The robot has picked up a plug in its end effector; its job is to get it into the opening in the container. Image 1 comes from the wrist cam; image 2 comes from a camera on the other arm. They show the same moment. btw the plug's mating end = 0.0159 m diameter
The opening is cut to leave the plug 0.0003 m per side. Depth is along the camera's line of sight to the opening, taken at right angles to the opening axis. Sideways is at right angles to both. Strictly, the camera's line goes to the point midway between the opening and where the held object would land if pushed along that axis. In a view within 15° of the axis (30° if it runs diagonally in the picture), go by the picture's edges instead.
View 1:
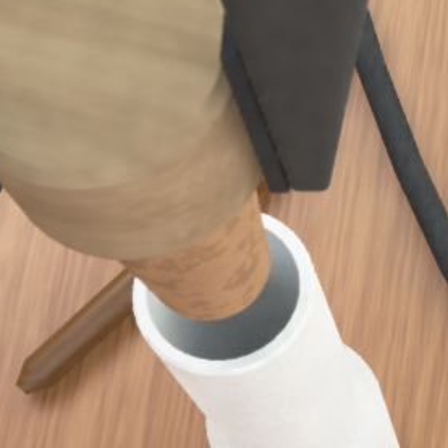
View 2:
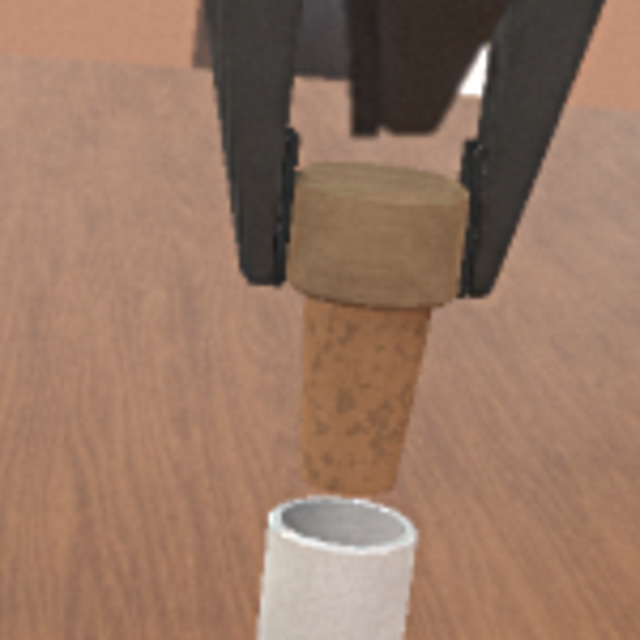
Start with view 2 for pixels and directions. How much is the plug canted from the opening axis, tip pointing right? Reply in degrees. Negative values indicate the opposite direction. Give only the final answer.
0
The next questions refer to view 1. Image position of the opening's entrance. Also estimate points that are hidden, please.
(223, 288)
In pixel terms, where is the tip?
(210, 264)
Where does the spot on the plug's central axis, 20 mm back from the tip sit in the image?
(158, 173)
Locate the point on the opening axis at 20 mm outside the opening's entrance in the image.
(176, 204)
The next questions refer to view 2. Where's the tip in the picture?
(348, 478)
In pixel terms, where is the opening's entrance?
(343, 522)
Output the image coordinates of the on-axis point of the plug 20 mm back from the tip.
(364, 331)
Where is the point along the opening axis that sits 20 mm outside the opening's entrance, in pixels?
(359, 377)
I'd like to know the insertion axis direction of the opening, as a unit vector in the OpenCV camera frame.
[-0.12, 0.95, 0.30]
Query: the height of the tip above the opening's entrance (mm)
6.1
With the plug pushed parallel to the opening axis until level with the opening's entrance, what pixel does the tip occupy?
(343, 522)
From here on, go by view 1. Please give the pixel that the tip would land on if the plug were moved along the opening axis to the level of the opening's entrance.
(223, 287)
